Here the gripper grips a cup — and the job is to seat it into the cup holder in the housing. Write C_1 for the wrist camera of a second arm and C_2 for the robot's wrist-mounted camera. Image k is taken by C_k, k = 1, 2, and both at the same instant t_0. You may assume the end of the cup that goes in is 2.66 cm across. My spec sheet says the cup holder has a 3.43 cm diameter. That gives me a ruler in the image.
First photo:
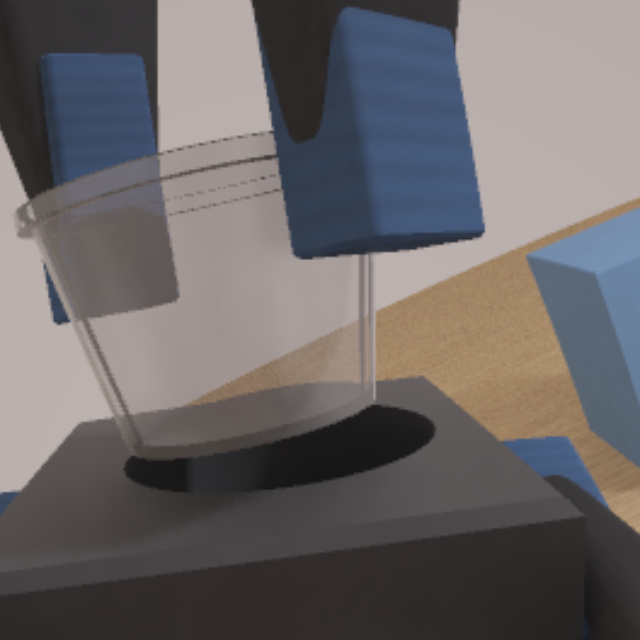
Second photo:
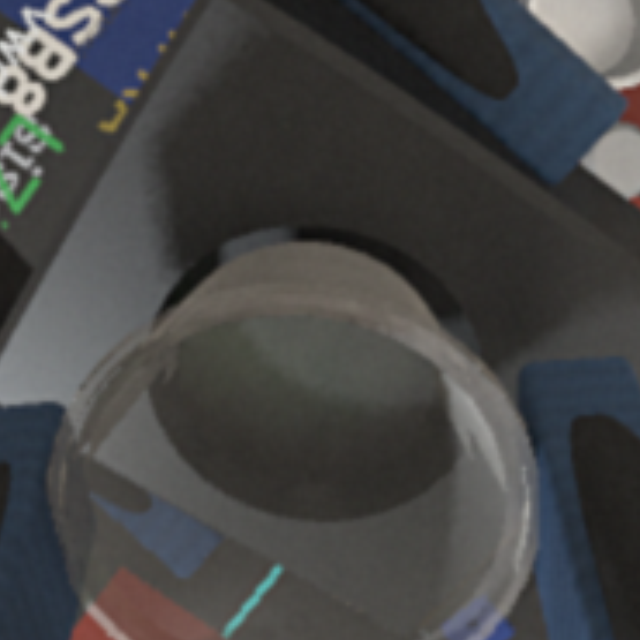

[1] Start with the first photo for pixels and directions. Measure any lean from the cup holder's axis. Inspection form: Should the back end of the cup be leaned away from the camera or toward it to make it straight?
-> The back end should be leaned 2° toward the camera.
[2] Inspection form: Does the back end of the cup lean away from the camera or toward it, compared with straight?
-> The back end leans 2° away from the camera.
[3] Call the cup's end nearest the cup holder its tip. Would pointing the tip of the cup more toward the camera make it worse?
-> Yes
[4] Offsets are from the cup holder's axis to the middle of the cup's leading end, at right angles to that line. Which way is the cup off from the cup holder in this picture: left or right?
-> left
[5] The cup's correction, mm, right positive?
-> 3 mm
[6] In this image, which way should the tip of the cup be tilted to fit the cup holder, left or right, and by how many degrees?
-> Left, 5 degrees
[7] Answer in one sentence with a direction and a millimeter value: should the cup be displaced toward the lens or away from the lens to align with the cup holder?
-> It should be displaced 2 mm away from the lens.
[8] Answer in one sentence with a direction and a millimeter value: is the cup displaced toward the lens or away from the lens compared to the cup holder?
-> It is displaced 2 mm toward the lens.
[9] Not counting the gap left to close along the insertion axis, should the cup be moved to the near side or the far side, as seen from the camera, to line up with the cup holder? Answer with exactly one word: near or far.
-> far
